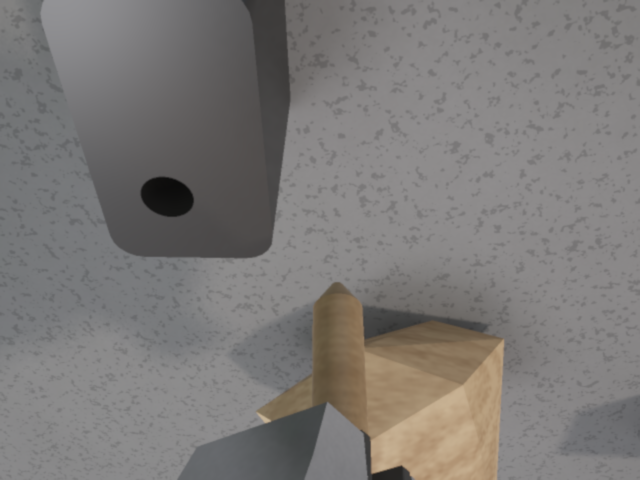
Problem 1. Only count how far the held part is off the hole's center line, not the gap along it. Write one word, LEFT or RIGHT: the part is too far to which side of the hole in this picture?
RIGHT
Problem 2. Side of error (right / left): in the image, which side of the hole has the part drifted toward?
Right
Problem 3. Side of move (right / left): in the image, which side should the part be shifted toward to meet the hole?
Left
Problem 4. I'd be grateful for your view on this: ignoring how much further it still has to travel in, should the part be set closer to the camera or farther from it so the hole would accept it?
closer
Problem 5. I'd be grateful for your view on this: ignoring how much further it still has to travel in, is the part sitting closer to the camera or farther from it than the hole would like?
farther
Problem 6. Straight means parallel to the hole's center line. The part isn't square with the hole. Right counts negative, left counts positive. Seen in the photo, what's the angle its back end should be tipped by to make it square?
3°
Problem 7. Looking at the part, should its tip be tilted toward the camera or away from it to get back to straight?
away
